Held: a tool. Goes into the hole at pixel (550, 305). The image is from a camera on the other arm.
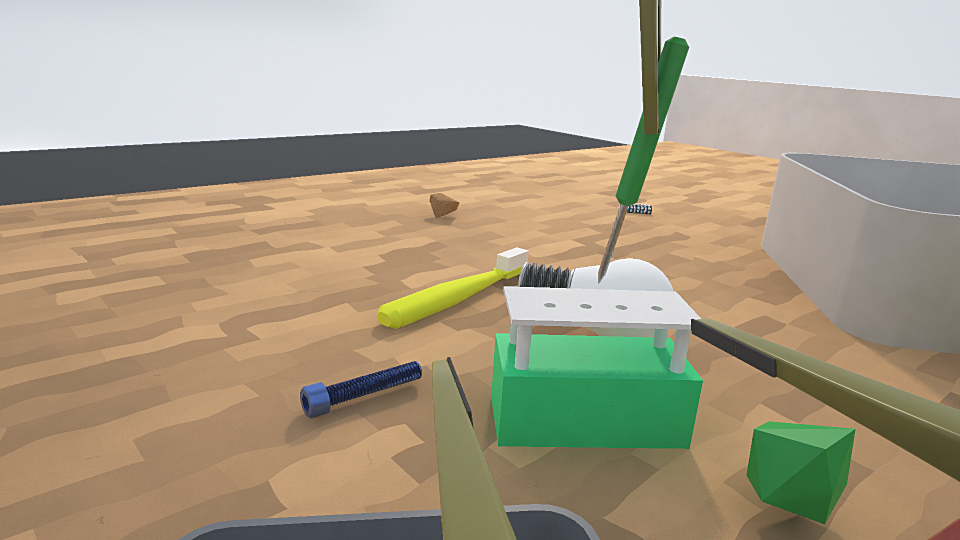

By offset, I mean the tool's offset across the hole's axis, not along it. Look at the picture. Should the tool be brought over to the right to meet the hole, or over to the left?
left
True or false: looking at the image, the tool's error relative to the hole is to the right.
True
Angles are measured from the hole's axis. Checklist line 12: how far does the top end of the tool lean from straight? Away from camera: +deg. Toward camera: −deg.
2°
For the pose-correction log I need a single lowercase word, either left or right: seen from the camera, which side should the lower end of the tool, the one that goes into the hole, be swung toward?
right
